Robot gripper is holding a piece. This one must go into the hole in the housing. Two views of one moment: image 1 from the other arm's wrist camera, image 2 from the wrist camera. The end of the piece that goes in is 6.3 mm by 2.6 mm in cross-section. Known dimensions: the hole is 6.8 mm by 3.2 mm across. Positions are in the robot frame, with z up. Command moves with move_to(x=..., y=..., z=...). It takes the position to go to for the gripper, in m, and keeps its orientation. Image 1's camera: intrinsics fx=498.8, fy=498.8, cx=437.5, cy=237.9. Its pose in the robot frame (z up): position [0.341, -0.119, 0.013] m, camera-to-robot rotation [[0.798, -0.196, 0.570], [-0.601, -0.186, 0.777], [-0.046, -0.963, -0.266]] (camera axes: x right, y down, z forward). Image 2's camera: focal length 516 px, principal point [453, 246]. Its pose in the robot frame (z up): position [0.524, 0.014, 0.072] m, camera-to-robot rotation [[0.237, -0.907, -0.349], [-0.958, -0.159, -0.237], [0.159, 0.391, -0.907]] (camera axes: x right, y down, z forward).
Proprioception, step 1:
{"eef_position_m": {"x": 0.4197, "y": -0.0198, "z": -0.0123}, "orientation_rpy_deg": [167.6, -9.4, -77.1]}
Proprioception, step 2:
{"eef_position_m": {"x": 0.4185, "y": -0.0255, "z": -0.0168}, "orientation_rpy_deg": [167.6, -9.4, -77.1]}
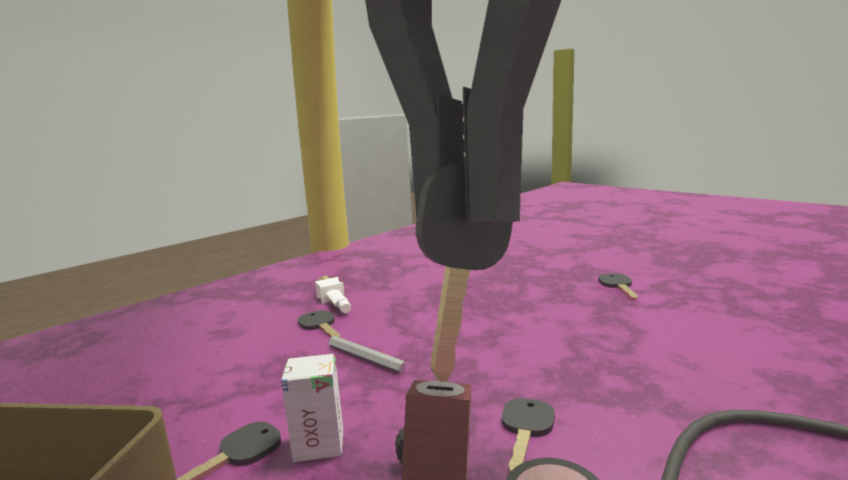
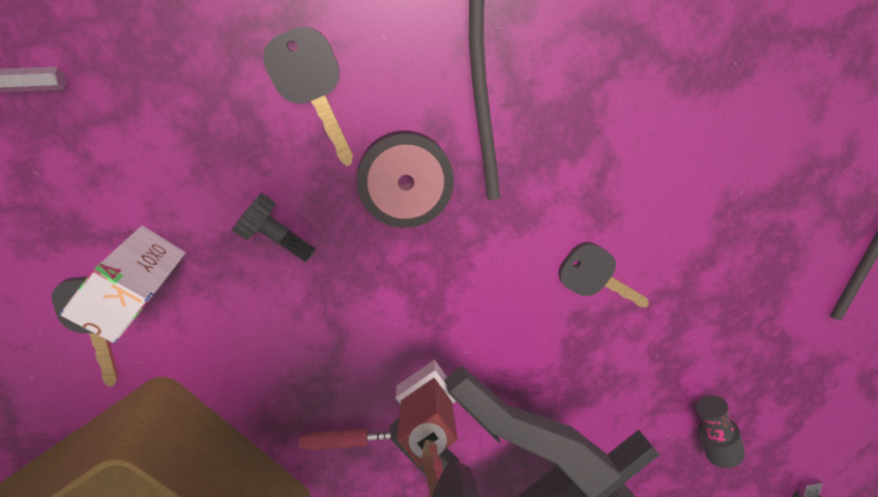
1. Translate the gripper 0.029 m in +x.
move_to(x=0.4475, y=-0.0255, z=-0.0168)
